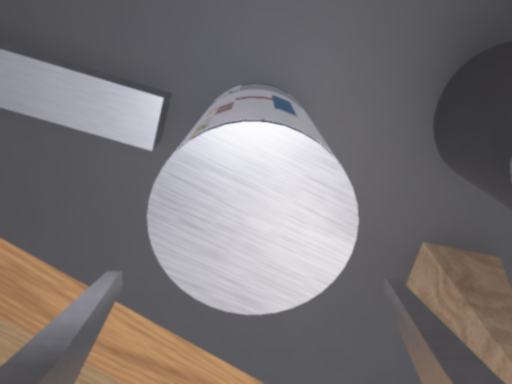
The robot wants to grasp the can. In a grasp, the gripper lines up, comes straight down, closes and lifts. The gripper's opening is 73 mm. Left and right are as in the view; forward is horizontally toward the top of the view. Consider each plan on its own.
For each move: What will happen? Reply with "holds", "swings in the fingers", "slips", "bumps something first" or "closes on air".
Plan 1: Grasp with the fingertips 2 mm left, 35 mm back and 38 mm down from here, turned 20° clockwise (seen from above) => closes on air
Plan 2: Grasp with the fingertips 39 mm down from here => holds
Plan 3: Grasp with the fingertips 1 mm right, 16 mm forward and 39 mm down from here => holds
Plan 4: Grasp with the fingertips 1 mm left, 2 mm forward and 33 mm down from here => holds
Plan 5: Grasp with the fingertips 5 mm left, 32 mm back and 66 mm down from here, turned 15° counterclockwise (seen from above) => slips
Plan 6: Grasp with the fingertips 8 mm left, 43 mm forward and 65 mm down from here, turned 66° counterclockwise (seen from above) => bumps something first
